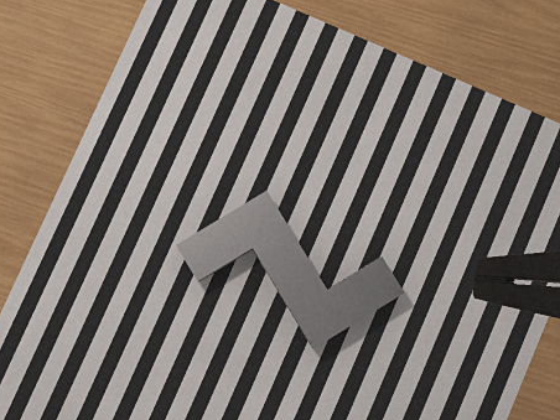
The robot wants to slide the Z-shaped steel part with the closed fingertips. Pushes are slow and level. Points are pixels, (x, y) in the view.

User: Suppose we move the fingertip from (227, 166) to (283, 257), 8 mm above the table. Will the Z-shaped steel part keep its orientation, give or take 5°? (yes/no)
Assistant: yes

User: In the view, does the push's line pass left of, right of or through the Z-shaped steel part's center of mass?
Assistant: Through it

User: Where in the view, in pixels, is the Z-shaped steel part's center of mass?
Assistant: (289, 269)

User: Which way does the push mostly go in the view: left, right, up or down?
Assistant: down
